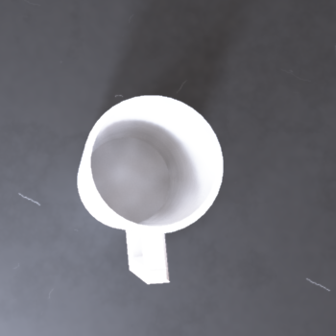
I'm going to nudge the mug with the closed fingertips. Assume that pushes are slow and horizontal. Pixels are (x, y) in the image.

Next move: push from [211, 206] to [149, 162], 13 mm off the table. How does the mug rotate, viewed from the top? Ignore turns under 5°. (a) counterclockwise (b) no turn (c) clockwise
a
